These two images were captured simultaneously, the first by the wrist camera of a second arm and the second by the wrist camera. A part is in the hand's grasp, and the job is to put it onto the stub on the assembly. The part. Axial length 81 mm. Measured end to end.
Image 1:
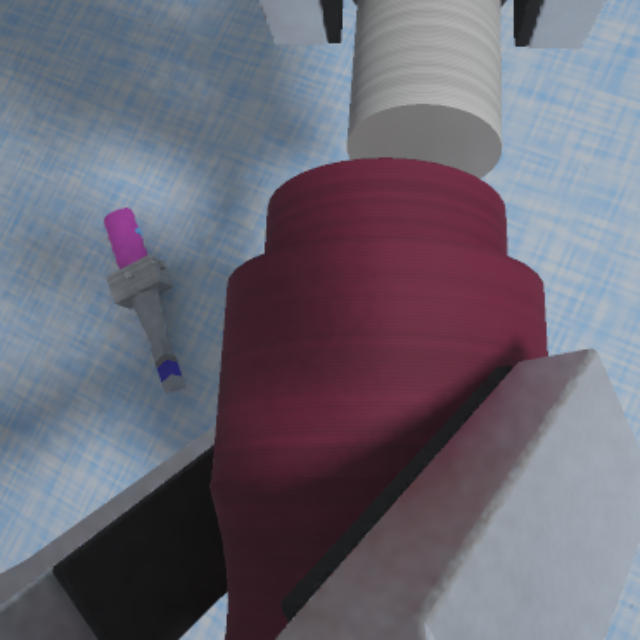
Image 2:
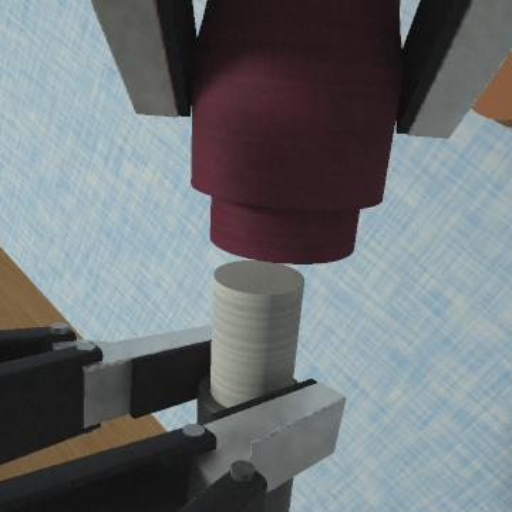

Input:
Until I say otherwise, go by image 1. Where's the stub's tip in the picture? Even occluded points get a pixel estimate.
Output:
[423, 152]

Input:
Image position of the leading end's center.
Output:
[386, 217]

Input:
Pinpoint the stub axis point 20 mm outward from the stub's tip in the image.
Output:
[420, 275]

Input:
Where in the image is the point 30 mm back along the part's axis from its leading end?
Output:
[384, 420]

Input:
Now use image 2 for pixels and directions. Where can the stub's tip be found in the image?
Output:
[259, 276]

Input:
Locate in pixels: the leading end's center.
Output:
[281, 242]

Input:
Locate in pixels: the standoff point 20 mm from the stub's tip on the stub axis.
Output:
[264, 197]

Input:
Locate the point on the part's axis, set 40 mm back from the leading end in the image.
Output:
[298, 57]

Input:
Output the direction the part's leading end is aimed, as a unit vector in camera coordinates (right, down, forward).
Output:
[-0.08, 0.90, 0.43]

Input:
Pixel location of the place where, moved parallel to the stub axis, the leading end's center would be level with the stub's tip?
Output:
[278, 281]

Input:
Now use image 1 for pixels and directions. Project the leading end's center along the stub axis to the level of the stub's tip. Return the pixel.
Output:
[389, 157]

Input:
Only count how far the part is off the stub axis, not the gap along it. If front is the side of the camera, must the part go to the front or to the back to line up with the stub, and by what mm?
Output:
To the front, 1.8 mm.

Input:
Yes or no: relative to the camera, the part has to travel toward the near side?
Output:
Yes

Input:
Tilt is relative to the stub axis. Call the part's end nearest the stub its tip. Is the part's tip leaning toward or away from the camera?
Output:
It's leaning toward the camera.

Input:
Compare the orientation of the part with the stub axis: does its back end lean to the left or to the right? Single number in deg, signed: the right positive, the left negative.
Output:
2

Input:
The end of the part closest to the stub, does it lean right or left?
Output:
It leans left.
